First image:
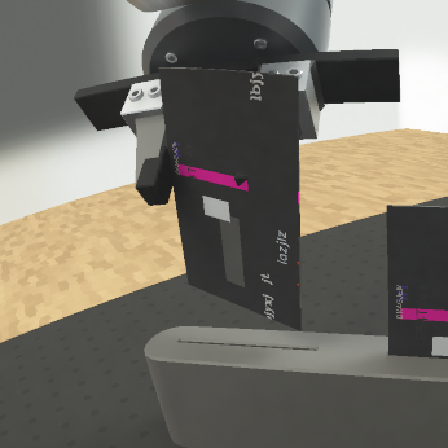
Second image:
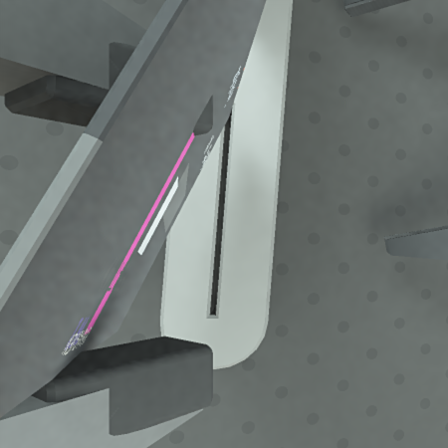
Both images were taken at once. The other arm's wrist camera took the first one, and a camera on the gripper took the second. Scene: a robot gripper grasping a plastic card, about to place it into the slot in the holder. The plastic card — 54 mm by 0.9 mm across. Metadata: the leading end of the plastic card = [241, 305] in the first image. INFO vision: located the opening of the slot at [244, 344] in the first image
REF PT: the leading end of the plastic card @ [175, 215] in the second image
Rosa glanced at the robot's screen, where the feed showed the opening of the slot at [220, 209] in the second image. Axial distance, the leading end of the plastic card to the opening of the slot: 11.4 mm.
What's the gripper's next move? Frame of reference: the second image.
Tilt the plastic card's rear end 9° to the left and 6° toward the bottom of the picture, pivoting on its leading end. Roll it 19° anticlockwise, as seen from its rear end. Move the plastic card 8.5 mm to the right and 2.0 mm toward the top of the picture. Then guide it straight in.
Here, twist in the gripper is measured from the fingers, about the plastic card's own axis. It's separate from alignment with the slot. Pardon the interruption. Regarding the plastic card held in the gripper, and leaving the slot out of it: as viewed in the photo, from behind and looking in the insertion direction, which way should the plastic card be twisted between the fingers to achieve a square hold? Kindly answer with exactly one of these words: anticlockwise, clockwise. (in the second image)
anticlockwise
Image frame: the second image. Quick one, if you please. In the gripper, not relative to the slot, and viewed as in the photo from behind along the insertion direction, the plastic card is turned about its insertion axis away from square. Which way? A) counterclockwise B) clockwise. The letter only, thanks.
B
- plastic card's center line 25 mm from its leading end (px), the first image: [234, 247]
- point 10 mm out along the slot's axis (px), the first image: [239, 320]
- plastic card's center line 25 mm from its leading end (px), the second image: [176, 194]
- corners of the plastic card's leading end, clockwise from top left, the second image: [222, 119], [226, 121], [121, 324], [116, 323]
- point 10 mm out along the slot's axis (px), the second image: [217, 207]
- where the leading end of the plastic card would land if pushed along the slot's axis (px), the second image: [183, 216]
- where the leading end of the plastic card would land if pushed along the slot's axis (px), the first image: [245, 332]
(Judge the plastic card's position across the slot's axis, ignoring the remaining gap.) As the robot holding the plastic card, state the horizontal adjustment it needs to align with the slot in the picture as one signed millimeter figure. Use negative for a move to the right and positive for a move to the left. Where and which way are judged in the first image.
+1.3 mm
